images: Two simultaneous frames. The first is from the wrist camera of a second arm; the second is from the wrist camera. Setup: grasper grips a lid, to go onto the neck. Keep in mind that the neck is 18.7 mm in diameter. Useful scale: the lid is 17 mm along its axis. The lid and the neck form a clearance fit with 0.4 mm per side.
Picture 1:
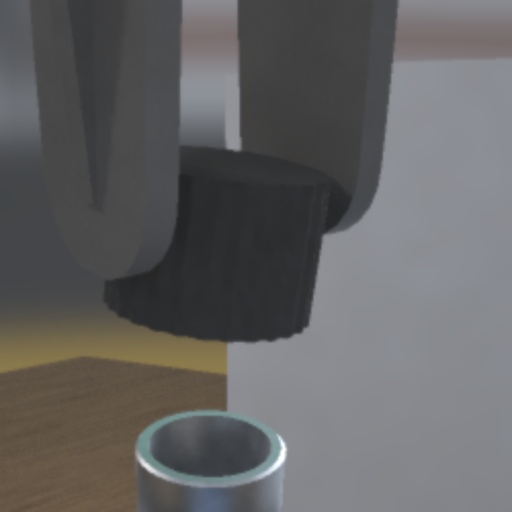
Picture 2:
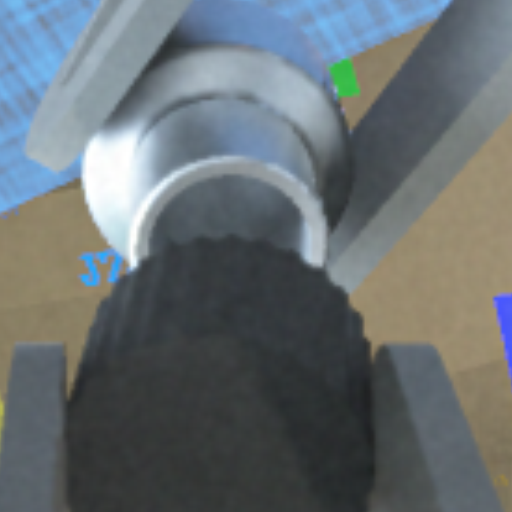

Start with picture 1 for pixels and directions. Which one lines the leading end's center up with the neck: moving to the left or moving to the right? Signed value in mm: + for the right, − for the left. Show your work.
Leading end at x=206, y=306, neck at x=210, y=444
Gap along the axis ≈ 17.3 mm
Pushed straight on, it lands at x=205, y=433
Its miss has a component of 5.3 px to the left
Scale that way ≈ 7.97 px/mm
Offset = 5.3 / 7.97 = 0.7 mm
So: 0.7

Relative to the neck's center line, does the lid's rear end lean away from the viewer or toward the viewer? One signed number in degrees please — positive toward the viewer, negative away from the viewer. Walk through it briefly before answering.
Leading end at x=206, y=306
10 mm back along its center line: x=216, y=224
If it were straight, that would be at x=207, y=225
The difference has a component of 1.6 px away from the viewer
At about 2.44 px/mm, that's 1.6 / 2.44 = 0.7 mm
Its rear end leans asin(0.7 / 10) = 4° that way, so its leading end points toward the viewer
So: -4

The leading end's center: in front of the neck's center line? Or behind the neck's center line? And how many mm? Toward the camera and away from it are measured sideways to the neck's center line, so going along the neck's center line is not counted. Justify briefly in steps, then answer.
Picture 1: leading end at x=206, y=306, neck at x=210, y=444
Picture 2: leading end at x=228, y=365, neck at x=230, y=250
Let g be the gap along the axis, d the offset away from picture 1's camera, and s the offset to the right in picture 1
s ≈ -0.7 mm
In picture 1 it looks 16.3 mm out along the axis: 0.87 g + 0.5 d = 16.3
In picture 2 it looks -1.4 mm across the axis (right is positive): -0.71 d - 0.71 s = -1.4
Solving: g = 17.2 mm, d = 2.7 mm
So: 2.7 mm behind

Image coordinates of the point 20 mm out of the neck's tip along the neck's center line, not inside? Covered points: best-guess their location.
x=212, y=292

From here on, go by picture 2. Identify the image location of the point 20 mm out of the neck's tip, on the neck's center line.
x=244, y=354

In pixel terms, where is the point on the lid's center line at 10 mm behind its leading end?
x=220, y=426

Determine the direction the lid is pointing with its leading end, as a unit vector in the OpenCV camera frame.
[0.10, -0.44, 0.89]

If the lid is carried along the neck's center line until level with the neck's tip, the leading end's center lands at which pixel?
x=218, y=274
